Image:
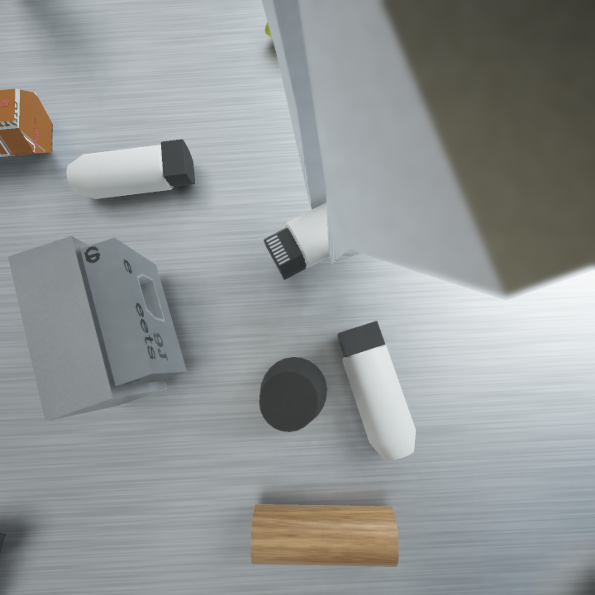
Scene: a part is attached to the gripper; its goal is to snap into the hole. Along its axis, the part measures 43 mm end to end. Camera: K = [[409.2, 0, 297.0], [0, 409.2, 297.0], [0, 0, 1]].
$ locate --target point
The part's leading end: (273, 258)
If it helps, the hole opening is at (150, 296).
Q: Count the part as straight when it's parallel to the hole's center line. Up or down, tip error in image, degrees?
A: Down 9°
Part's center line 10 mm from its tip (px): (301, 243)
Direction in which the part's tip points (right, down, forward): [-0.88, 0.47, -0.05]
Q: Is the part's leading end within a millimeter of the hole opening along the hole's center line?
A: No
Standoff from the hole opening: 40 mm
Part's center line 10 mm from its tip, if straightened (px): (303, 248)
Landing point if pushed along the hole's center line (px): (151, 299)
